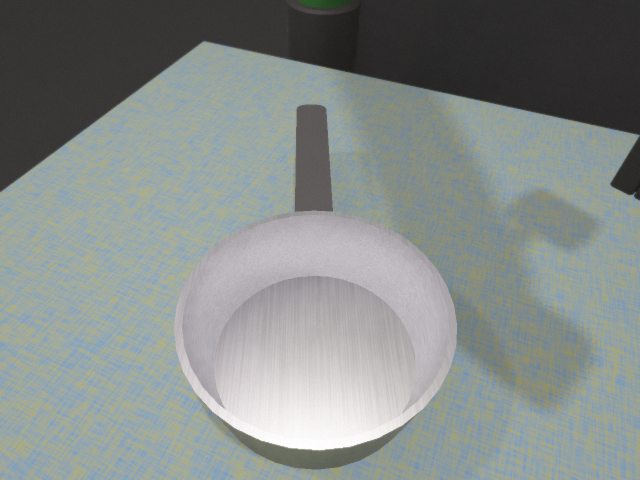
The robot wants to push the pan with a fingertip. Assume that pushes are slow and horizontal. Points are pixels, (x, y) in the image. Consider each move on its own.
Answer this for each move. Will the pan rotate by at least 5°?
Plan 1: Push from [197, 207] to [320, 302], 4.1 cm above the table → No
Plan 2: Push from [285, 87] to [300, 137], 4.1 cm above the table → No
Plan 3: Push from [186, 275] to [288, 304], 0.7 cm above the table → Yes
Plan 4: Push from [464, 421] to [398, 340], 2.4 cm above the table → Yes
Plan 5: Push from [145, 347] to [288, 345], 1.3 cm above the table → Yes
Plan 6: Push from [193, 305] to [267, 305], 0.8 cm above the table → Yes
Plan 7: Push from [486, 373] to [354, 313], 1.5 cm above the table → Yes
